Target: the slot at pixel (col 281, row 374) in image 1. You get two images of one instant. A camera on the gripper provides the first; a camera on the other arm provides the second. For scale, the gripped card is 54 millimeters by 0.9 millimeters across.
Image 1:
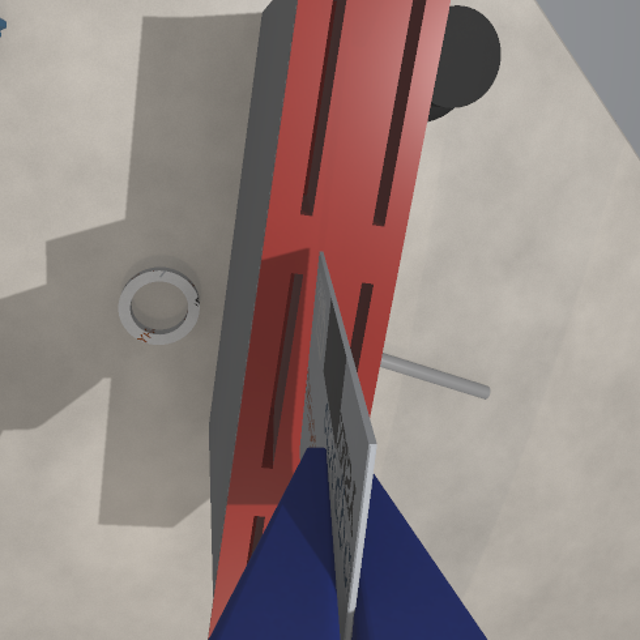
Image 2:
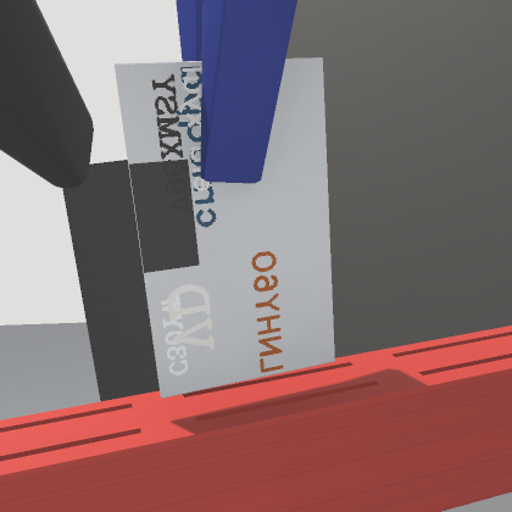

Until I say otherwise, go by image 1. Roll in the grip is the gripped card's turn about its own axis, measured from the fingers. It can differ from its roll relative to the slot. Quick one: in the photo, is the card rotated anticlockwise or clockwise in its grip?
It's rotated clockwise in its grip.
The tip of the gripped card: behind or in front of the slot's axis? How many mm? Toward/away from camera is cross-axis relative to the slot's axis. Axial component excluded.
8.0 mm in front
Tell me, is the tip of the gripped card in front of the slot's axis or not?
yes
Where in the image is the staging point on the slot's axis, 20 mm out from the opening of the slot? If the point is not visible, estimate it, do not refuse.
(281, 412)
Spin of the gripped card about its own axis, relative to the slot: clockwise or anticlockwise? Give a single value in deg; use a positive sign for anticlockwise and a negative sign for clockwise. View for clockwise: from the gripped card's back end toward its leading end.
3
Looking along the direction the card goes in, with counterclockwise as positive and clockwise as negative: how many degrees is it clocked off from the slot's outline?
3°
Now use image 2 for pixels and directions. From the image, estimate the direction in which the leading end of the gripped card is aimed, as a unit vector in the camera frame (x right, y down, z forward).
[0.05, 0.93, 0.36]
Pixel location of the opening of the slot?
(290, 400)
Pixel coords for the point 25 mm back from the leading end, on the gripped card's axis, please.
(244, 296)
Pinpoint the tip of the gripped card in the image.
(252, 378)
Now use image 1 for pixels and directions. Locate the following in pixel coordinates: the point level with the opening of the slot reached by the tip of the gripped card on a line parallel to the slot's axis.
(309, 344)
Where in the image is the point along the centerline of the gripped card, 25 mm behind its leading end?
(316, 401)
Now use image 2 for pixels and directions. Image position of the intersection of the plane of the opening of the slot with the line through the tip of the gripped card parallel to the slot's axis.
(253, 398)
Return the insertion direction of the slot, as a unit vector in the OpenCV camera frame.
[0.05, 0.93, 0.36]
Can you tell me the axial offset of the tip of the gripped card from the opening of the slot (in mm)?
6.3
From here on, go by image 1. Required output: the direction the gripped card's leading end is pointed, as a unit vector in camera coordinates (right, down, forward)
[-0.07, -0.23, 0.97]
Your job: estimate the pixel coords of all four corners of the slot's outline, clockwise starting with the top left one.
(291, 273), (303, 274), (272, 468), (261, 467)
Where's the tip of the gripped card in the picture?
(310, 354)
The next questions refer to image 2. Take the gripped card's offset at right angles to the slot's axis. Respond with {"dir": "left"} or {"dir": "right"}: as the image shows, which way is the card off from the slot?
{"dir": "left"}
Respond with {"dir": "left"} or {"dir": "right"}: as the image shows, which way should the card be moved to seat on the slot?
{"dir": "right"}
